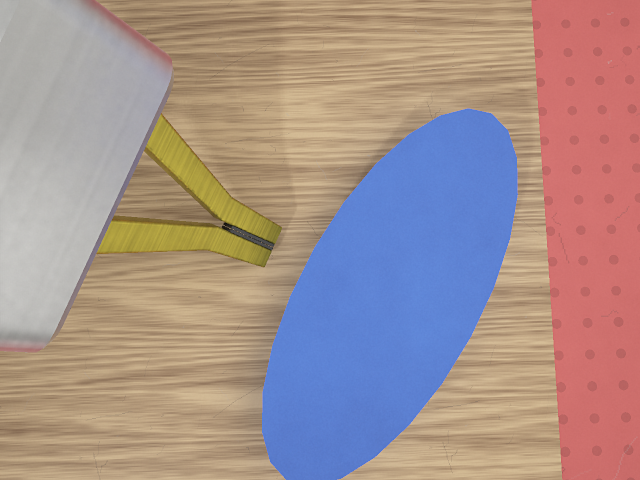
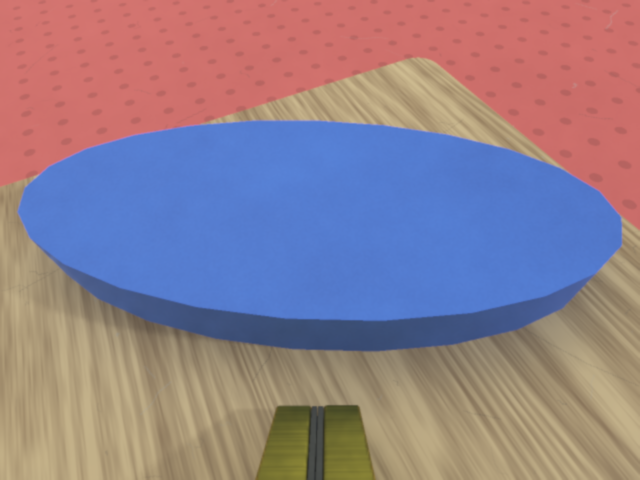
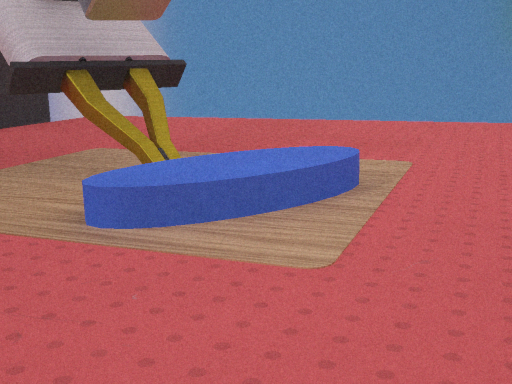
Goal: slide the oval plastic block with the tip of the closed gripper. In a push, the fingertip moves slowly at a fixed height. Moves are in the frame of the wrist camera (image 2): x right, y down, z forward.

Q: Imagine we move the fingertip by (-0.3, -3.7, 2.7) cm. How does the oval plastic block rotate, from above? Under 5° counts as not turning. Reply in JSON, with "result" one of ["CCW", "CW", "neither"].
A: {"result": "neither"}

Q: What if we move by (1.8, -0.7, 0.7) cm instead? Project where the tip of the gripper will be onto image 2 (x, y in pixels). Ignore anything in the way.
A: (390, 383)

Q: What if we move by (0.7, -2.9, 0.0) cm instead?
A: (349, 298)
